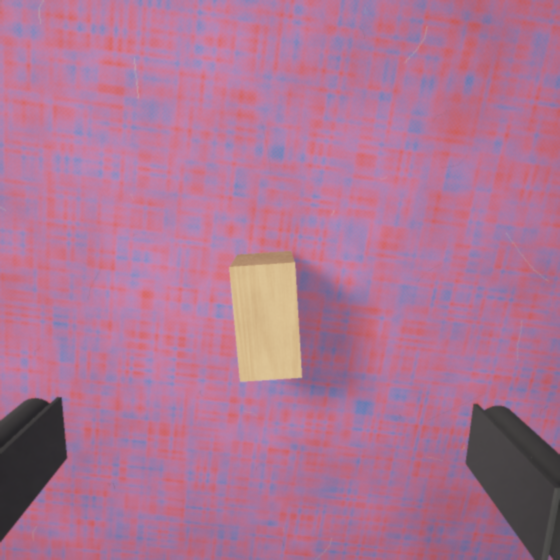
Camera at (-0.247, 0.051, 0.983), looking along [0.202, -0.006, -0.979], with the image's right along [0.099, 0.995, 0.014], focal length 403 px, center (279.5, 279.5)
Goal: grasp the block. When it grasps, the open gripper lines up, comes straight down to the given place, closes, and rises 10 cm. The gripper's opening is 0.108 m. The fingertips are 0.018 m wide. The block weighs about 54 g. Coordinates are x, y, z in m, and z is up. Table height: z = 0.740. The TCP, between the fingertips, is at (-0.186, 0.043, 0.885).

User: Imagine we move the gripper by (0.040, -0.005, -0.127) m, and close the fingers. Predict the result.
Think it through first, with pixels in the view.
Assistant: Open fingertips: (179, 369) and (360, 373)
Their height above the table: 0.018 m
Way in: clear.
The fingers overlap it by 0.026 m from their tips.
They only catch its edge, so the first finger pushes it aside.
Answer: A finger catches its edge, and pushes it aside.

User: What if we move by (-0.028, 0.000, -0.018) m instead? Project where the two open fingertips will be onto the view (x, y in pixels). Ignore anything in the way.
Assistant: (76, 306) and (439, 314)

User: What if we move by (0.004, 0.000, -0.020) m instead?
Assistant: (100, 403) and (438, 408)

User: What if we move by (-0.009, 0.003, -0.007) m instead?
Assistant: (82, 382) and (466, 389)

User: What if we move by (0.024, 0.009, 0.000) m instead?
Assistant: (115, 503) and (500, 507)

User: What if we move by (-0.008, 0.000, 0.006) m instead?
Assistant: (46, 411) and (479, 417)
